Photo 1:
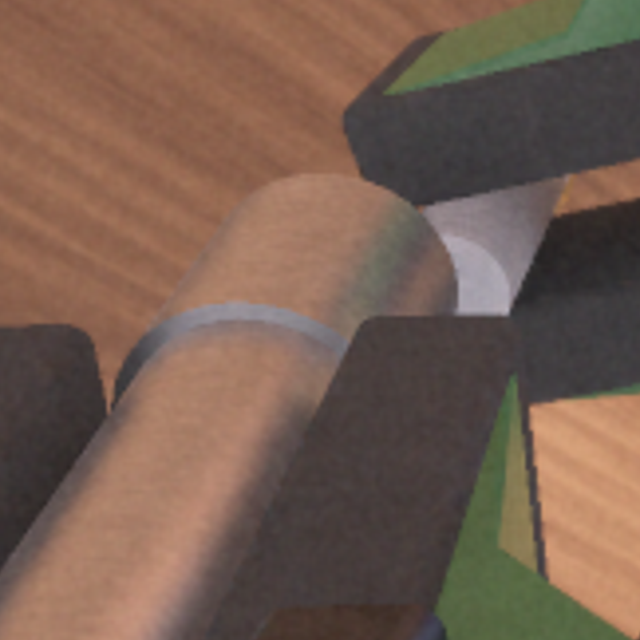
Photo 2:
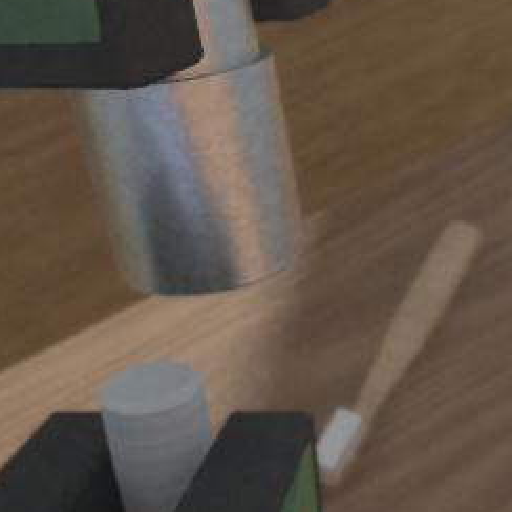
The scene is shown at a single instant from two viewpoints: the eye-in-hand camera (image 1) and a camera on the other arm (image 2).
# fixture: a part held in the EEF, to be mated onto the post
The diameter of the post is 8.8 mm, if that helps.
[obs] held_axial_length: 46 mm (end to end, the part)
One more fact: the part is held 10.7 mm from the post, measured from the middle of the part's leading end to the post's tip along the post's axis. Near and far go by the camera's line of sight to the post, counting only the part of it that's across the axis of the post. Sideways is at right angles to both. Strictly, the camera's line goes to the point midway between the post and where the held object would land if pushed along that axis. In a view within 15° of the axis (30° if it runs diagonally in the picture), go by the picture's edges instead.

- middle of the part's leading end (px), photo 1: (335, 283)
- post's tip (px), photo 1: (444, 298)
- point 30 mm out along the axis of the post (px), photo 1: (311, 542)
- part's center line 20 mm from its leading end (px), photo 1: (236, 465)
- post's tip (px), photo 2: (149, 379)
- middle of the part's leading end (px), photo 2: (215, 258)
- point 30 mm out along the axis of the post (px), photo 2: (76, 28)
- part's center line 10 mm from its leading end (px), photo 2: (189, 144)
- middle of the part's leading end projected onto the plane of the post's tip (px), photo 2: (233, 367)
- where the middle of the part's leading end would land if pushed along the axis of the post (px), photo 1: (381, 216)
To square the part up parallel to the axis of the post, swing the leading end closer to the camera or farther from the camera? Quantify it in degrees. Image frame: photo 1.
2° farther
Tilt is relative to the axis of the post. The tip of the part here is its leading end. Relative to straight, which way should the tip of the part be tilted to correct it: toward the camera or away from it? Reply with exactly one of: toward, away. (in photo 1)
away
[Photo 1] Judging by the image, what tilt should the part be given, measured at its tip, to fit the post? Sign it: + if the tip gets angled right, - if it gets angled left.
3°
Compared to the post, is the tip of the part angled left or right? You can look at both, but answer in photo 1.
Left.
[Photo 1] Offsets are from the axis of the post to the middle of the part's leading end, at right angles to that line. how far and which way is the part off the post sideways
6.5 mm left
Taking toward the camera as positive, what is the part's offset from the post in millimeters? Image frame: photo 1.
3.1 mm
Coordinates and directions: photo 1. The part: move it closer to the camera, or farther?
Farther
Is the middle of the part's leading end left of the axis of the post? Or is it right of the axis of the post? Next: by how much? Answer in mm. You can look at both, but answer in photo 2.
7.1 mm right
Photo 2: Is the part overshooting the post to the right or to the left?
right
